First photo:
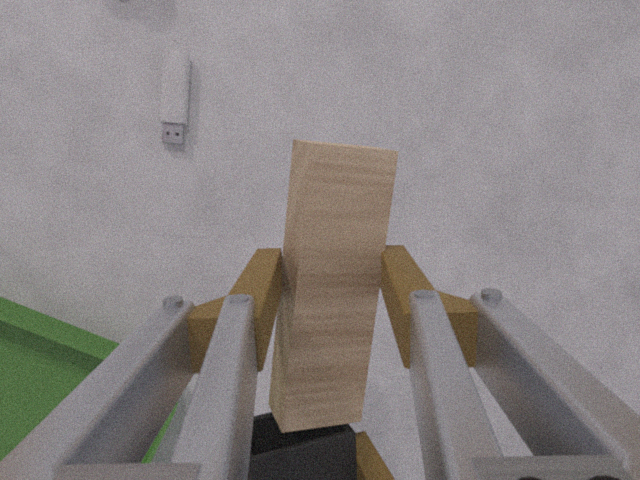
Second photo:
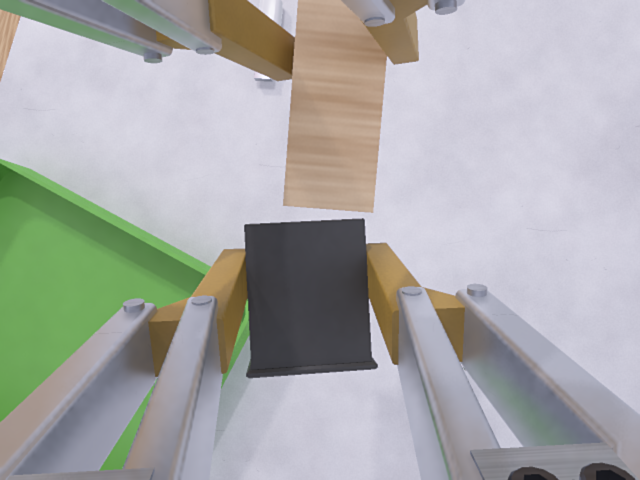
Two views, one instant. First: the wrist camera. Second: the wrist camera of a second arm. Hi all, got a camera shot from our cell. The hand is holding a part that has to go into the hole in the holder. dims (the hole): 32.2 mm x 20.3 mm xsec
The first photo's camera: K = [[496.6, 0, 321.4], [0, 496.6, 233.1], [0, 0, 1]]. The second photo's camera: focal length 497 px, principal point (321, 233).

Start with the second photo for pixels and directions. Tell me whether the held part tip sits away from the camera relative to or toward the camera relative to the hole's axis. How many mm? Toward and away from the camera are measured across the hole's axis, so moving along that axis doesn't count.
toward, 2 mm
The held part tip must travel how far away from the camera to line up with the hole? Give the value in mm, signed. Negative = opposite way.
2
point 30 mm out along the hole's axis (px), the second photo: (298, 131)
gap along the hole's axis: 4 mm
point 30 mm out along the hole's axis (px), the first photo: (286, 343)
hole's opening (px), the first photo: (291, 425)
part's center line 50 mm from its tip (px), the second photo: (338, 51)
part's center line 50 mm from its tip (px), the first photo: (330, 274)
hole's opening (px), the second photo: (303, 222)
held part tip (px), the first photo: (314, 413)
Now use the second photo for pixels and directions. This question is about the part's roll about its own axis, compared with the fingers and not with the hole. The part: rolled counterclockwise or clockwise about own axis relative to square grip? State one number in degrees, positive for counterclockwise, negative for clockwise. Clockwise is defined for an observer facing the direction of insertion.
22
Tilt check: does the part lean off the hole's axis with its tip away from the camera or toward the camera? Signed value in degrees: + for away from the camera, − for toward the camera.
5
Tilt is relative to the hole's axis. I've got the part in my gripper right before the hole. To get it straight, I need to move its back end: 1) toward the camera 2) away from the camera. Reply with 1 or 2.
2
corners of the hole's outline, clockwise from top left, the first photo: (239, 422), (323, 401), (346, 429), (253, 454)
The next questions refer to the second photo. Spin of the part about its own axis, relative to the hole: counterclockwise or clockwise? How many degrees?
0°
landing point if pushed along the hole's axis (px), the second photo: (326, 220)
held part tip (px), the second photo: (326, 208)
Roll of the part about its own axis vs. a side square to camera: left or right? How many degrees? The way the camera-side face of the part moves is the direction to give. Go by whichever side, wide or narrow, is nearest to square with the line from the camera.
right, 4°
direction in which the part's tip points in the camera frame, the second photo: [-0.08, 0.99, 0.08]
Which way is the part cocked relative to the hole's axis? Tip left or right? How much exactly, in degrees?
left, 7°
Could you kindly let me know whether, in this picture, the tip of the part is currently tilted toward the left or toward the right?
The tip is tilted toward the left.
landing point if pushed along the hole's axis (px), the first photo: (314, 423)
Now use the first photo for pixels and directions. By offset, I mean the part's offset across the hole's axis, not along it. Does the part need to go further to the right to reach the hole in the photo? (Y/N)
N
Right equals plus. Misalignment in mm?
8 mm
